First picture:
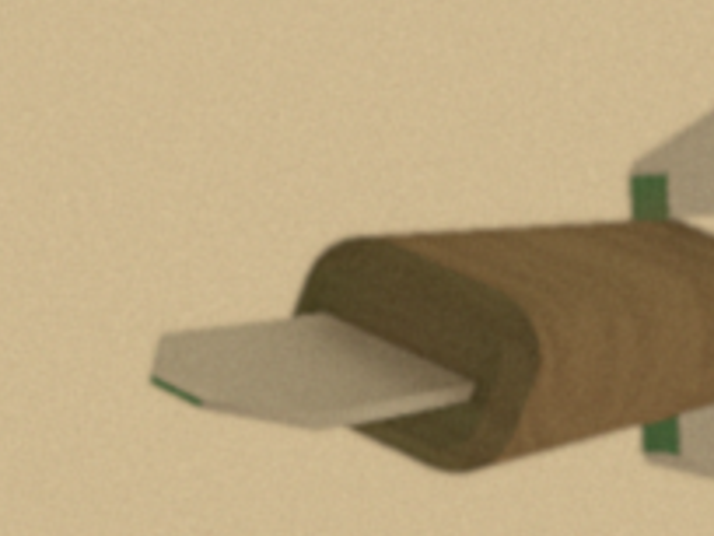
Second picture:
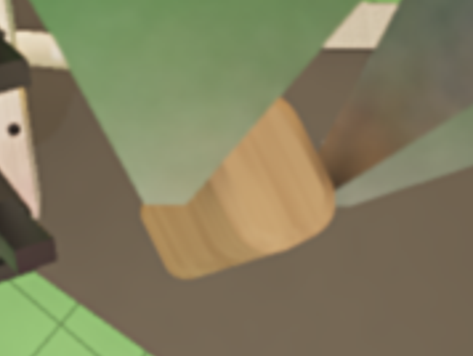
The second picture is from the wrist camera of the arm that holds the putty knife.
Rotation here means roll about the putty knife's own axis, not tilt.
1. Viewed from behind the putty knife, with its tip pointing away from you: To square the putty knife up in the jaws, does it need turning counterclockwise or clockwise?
clockwise
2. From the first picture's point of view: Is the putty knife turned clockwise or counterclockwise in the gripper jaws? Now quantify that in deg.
26° clockwise
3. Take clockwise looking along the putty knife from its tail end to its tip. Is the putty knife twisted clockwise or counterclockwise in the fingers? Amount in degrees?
26° counterclockwise
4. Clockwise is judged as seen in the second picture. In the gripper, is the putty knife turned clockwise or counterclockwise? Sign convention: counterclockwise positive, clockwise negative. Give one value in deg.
26
